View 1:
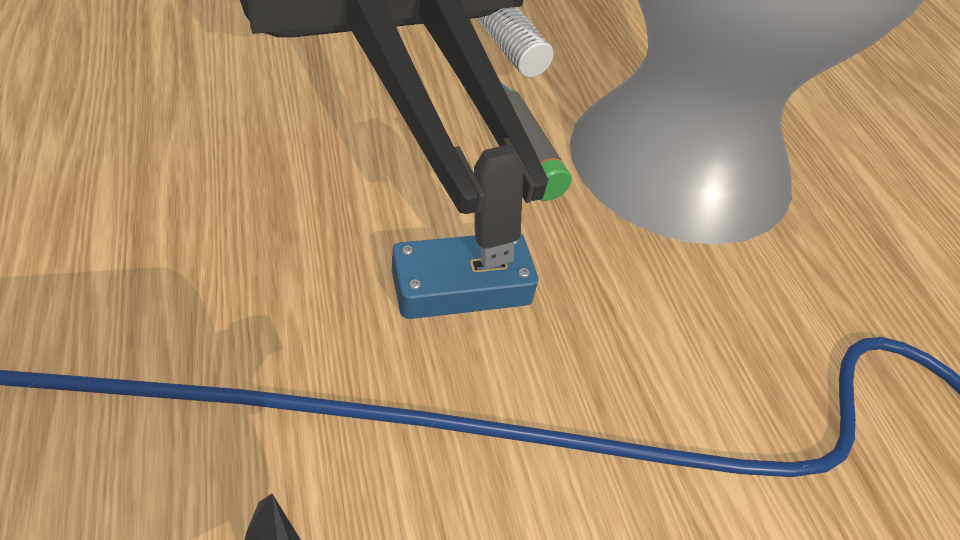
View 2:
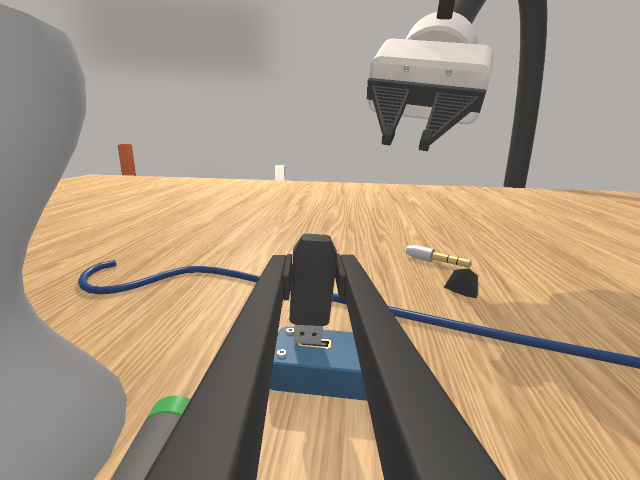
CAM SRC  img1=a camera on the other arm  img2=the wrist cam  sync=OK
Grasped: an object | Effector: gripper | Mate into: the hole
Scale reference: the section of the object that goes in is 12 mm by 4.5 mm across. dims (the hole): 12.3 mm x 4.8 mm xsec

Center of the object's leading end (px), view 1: [497, 262]
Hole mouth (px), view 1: [489, 264]
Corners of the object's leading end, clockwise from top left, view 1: [480, 262], [509, 254], [513, 261], [485, 269]
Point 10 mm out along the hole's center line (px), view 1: [492, 247]
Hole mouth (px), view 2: [314, 342]
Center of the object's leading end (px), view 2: [307, 340]
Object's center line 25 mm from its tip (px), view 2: [311, 293]
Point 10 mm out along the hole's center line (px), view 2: [315, 322]
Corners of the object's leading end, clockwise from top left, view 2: [293, 336], [320, 337], [321, 344], [293, 343]
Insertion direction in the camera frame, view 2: [-0.02, 0.95, 0.30]
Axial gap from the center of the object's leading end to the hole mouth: 0.8 mm
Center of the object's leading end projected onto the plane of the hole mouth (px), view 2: [307, 342]
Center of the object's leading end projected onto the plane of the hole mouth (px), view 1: [497, 263]
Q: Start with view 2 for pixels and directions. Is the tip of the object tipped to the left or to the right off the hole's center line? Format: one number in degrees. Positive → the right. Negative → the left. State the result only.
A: -3
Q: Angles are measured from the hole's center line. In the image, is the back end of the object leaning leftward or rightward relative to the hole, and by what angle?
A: Rightward, 3°
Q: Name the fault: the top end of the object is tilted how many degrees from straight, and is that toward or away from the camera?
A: 10 degrees toward the camera
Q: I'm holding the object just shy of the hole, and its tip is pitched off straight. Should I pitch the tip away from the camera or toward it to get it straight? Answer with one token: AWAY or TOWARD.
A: TOWARD
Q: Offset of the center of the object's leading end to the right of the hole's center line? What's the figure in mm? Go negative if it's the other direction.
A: -3.3
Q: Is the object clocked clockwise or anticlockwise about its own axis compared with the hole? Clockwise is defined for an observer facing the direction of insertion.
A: Anticlockwise
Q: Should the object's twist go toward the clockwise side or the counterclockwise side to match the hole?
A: clockwise
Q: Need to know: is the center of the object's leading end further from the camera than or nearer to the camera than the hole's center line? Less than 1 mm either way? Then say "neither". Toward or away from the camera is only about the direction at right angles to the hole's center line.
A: neither
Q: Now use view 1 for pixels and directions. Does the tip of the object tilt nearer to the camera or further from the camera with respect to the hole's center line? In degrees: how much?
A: Nearer, 7°
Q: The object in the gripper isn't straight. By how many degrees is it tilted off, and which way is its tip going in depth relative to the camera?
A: 7°, tip toward the camera
